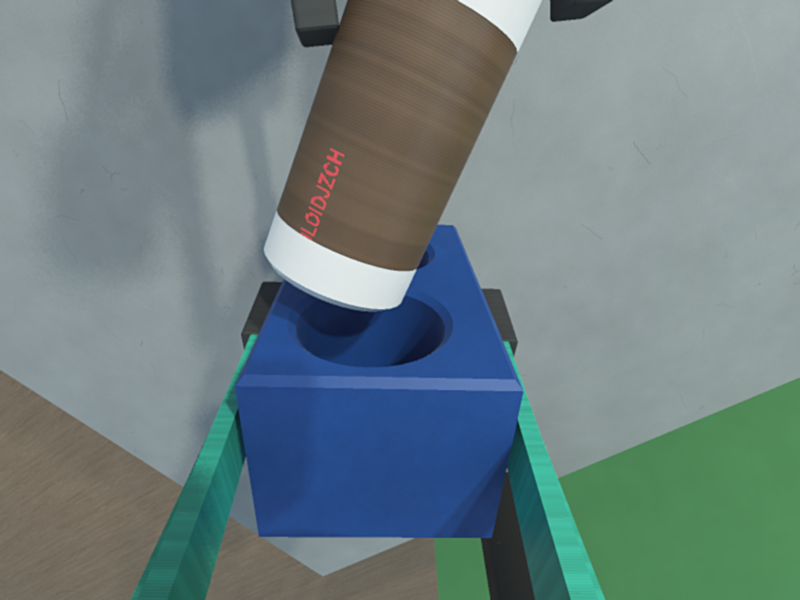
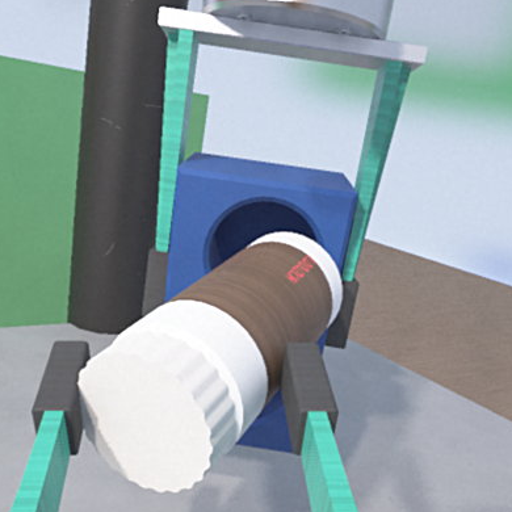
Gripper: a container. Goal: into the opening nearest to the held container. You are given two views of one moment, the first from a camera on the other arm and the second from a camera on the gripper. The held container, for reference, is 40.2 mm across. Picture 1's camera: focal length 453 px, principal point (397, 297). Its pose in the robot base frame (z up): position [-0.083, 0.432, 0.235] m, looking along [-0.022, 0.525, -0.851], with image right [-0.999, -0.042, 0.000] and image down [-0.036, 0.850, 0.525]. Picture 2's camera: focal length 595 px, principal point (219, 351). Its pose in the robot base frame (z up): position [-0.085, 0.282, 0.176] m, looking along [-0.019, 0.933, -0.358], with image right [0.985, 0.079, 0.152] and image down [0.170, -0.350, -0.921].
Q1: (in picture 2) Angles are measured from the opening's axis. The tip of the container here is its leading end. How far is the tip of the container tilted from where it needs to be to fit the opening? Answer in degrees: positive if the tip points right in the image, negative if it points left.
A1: +22.0°

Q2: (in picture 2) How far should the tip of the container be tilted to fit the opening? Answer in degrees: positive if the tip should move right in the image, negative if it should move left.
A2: -22.0°

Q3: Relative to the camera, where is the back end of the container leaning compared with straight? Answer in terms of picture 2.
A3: Away from the camera

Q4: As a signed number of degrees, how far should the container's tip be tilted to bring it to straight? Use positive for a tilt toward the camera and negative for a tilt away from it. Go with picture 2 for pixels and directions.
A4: -3.2°

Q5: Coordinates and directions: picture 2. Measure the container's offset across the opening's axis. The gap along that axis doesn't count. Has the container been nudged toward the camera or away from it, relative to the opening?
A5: Away from it
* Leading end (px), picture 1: (333, 277)
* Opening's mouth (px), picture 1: (371, 318)
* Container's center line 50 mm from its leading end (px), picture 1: (405, 98)
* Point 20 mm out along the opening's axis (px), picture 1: (372, 251)
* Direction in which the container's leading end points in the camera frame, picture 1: [-0.40, 0.86, 0.32]
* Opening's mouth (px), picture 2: (263, 258)
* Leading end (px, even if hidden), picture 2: (289, 285)
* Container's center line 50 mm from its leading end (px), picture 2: (229, 342)
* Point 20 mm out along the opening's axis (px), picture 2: (262, 274)
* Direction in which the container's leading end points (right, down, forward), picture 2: [0.45, -0.42, 0.78]
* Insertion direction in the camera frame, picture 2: [0.09, -0.41, 0.91]
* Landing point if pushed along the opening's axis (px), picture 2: (289, 277)
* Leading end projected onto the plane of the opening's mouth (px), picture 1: (334, 306)
